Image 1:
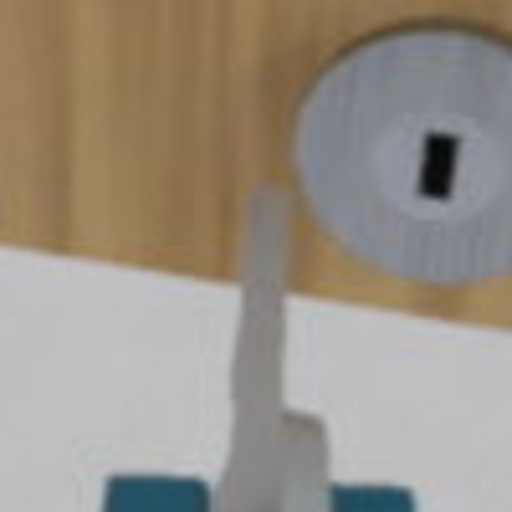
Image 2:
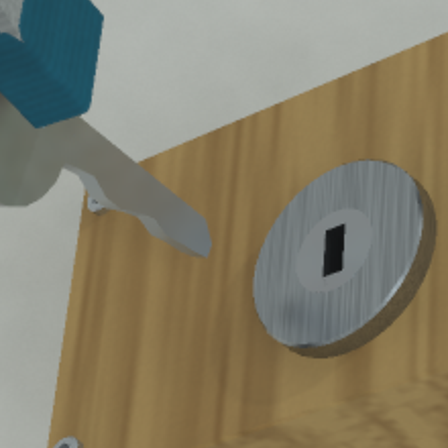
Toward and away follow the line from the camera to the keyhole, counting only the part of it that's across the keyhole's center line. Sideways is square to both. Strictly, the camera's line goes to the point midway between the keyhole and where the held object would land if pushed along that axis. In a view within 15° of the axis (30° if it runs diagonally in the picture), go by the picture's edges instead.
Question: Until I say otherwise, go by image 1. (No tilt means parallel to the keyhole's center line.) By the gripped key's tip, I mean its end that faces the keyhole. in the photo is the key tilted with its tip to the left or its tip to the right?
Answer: left

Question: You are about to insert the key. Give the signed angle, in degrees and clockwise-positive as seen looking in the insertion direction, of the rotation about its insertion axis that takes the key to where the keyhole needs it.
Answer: -18°

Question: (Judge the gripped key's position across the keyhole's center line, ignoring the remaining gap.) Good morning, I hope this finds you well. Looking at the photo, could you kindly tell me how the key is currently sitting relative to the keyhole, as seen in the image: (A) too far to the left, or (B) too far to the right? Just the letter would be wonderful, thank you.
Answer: A

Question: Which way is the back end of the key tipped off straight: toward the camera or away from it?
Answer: The back end is tipped away from the camera.
